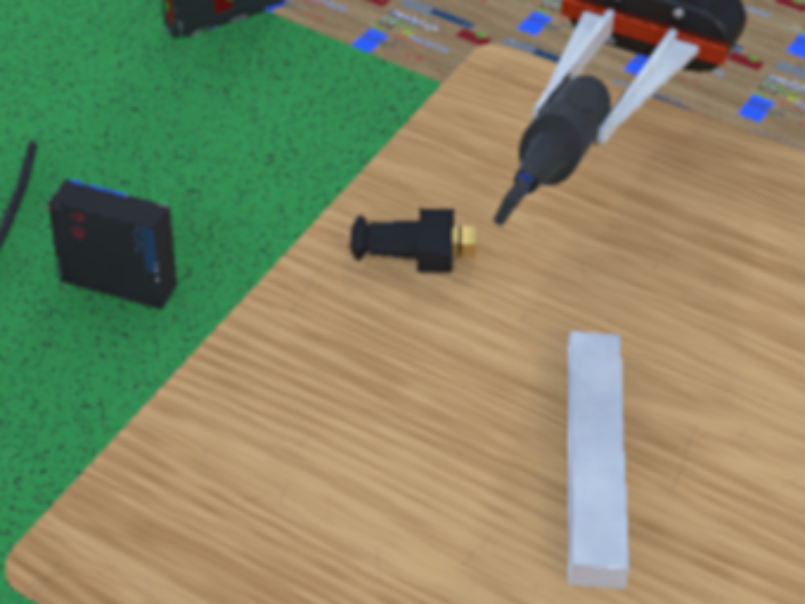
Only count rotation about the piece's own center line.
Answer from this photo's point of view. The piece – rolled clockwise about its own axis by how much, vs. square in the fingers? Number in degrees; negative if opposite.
16
